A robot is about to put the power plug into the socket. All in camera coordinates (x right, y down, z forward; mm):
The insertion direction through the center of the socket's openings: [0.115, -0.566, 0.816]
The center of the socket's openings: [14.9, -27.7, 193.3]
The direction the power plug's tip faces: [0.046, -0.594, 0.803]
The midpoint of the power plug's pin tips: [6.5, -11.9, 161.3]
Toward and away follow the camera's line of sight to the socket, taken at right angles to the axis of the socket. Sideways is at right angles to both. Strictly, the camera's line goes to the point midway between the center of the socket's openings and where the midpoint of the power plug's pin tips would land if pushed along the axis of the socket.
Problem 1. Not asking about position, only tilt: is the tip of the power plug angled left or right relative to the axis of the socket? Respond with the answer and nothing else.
left
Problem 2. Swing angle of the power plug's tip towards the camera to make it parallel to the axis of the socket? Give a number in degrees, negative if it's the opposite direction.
-1
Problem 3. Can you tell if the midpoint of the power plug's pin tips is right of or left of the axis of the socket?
left
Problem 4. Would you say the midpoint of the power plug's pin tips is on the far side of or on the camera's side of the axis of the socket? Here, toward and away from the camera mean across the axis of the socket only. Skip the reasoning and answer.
camera's side
